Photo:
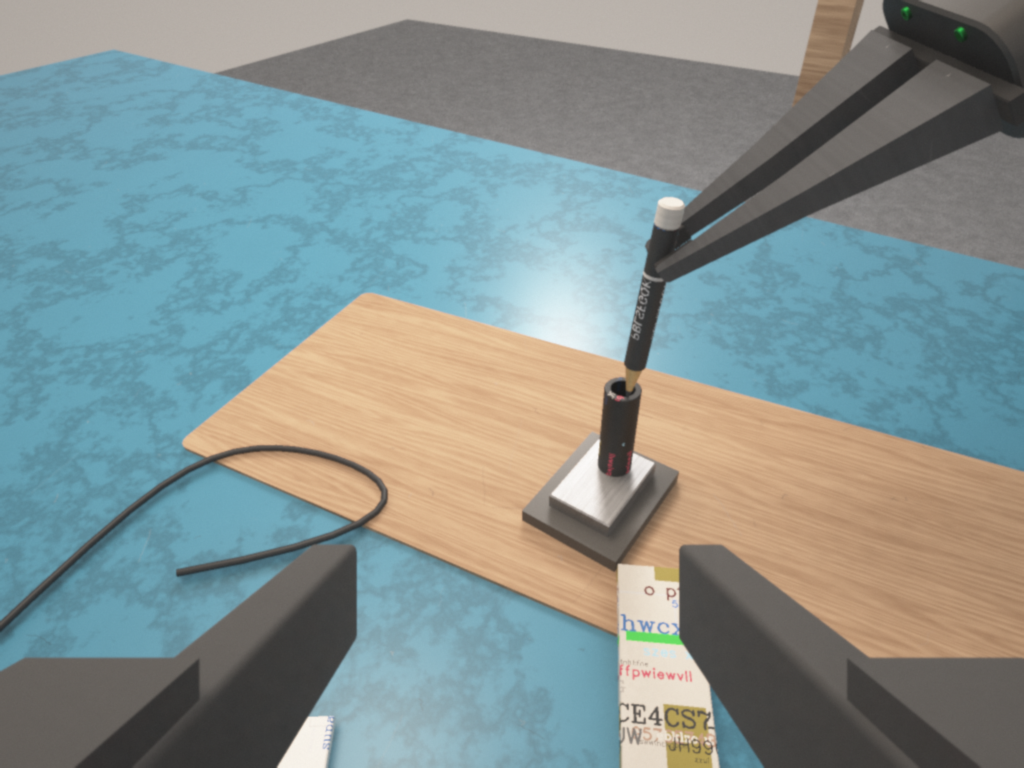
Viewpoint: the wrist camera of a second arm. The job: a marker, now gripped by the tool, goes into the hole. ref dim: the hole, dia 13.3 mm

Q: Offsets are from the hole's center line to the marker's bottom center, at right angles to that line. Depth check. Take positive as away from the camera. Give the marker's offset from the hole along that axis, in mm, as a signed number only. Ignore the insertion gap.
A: -7

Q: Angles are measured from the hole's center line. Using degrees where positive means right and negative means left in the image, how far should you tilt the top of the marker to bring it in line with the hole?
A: -5°

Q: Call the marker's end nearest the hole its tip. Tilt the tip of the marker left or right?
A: Right

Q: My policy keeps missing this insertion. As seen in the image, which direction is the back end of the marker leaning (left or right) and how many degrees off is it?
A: Right, 5 degrees

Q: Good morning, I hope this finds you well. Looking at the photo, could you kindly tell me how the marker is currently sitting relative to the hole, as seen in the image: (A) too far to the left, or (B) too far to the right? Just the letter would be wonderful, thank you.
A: B
